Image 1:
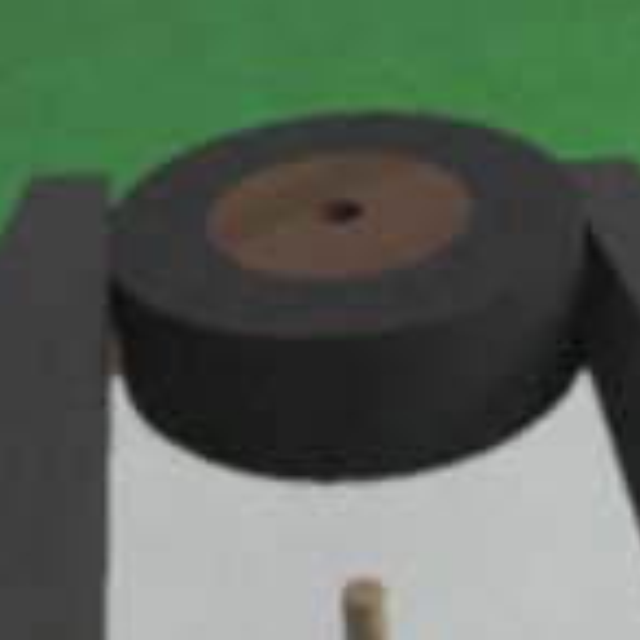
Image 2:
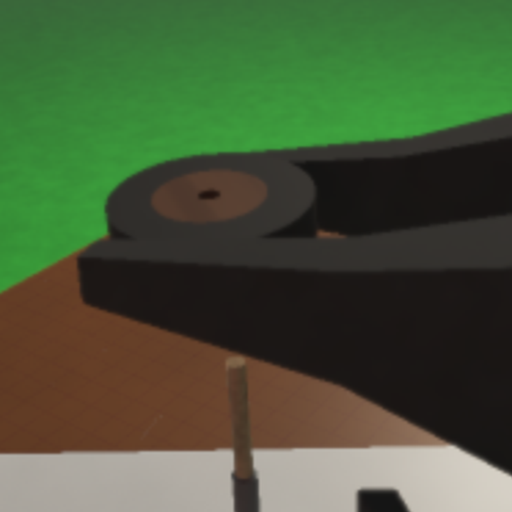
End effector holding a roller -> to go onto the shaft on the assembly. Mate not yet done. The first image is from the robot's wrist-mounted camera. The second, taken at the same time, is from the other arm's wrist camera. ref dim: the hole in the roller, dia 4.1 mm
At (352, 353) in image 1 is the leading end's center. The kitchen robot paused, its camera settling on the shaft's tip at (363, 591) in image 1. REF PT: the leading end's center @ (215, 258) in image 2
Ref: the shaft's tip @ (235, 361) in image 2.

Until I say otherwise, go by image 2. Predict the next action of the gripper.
Tilt the roller's back end 3° away from the camera, pivoting on its leading end. Shift the roller 2 mm right and 1 mm towards the camera. Then push it straight on.
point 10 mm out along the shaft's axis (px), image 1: (359, 492)
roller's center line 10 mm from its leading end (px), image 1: (341, 245)
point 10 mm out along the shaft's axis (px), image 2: (232, 316)
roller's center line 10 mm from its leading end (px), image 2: (210, 209)
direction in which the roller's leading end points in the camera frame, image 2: [0.10, 0.93, 0.36]
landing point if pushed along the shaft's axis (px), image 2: (224, 360)
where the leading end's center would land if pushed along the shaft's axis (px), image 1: (361, 574)
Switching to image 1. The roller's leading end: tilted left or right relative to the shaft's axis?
right
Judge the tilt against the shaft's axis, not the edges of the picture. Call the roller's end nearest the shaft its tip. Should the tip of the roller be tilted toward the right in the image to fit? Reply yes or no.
no
